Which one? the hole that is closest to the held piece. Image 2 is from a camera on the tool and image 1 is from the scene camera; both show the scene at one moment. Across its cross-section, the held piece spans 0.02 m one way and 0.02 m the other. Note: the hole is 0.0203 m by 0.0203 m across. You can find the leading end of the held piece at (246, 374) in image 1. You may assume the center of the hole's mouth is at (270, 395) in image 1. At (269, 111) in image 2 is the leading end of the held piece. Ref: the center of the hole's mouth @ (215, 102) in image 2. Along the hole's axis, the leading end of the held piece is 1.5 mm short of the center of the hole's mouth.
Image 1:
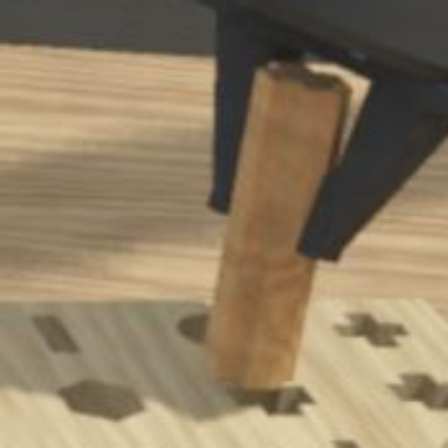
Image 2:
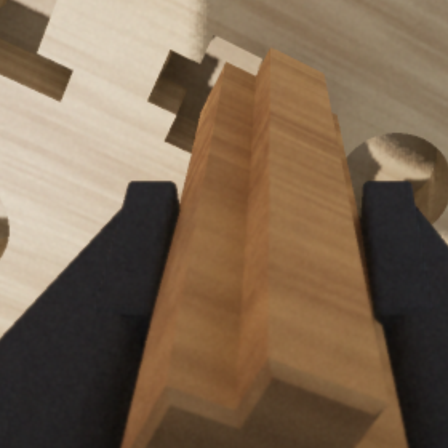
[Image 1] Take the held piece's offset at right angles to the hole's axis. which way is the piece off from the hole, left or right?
left

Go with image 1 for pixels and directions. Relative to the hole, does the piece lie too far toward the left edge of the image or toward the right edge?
It lies too far toward the left edge.

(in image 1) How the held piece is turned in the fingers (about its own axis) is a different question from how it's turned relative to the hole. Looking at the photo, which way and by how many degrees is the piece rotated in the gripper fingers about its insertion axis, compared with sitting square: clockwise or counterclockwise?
clockwise, 28°

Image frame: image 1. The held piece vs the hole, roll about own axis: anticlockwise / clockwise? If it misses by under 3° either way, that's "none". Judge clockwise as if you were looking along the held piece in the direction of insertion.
none

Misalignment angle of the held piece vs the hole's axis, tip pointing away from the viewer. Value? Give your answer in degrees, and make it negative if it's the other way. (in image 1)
-3

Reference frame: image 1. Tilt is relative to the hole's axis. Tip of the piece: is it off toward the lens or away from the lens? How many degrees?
Toward the lens, 3°

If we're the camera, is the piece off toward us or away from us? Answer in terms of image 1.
away from us

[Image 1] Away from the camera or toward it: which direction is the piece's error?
Away from the camera.

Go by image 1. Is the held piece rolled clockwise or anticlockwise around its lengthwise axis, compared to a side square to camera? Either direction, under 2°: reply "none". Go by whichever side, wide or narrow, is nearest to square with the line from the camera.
Anticlockwise
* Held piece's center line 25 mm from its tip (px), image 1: (265, 276)
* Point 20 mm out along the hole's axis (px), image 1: (285, 319)
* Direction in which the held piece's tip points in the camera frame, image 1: [-0.22, 0.91, 0.36]
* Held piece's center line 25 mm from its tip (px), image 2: (268, 180)
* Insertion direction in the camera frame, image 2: [-0.01, -0.41, 0.91]
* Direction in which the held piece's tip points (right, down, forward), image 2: [-0.04, -0.45, 0.89]
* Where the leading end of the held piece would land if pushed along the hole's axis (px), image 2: (269, 108)
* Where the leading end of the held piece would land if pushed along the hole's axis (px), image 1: (245, 379)
